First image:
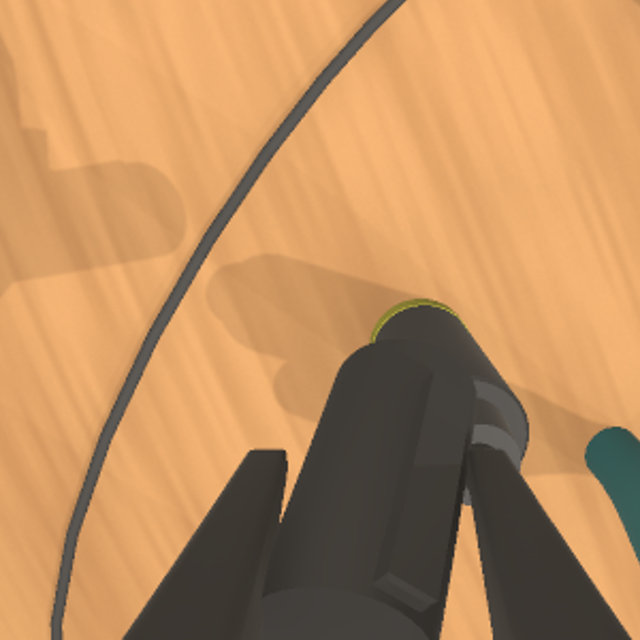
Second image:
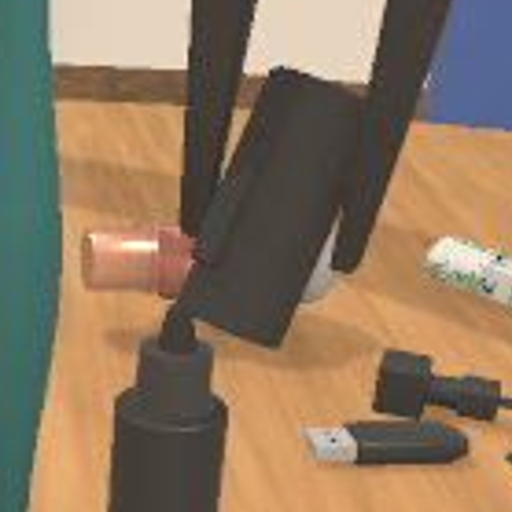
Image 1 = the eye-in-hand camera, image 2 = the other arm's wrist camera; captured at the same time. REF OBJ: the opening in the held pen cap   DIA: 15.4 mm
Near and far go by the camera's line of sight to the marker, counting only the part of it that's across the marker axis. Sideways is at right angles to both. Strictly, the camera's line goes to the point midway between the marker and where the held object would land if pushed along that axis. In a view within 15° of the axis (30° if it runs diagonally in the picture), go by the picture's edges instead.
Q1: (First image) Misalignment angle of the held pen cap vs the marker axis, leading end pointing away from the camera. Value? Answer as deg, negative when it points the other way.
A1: -12
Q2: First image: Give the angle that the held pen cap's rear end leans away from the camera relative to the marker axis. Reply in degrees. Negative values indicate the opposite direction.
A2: 12
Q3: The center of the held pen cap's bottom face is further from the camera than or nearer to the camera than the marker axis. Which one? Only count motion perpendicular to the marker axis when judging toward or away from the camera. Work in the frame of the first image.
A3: nearer
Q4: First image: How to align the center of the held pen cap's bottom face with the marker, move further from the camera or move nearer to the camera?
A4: further
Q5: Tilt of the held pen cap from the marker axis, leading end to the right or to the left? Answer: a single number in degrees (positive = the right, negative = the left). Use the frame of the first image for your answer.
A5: 20
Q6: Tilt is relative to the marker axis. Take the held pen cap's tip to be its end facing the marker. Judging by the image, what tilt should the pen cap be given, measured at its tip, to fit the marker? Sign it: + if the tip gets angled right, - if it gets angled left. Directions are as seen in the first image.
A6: -20°
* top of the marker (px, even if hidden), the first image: (486, 485)
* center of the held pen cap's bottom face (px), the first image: (405, 396)
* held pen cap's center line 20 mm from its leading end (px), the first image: (379, 496)
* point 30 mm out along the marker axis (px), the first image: (535, 584)
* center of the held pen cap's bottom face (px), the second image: (226, 327)
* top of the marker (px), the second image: (180, 307)
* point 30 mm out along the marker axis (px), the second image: (193, 147)
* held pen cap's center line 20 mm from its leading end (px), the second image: (274, 218)
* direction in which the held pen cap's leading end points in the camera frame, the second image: [-0.39, 0.89, 0.23]
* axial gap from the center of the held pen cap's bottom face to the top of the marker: 3.8 mm
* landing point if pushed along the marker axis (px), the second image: (224, 348)
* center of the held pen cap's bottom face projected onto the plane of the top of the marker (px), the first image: (402, 388)
